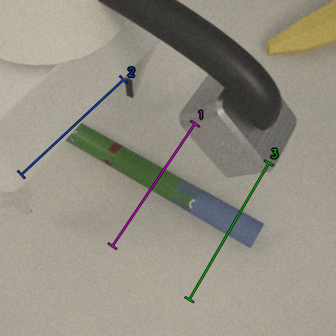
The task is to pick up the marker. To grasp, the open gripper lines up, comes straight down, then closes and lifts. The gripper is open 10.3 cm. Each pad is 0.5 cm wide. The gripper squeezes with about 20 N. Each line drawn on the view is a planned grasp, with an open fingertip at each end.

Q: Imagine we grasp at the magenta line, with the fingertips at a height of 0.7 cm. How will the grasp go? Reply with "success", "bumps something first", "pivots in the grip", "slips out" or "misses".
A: success
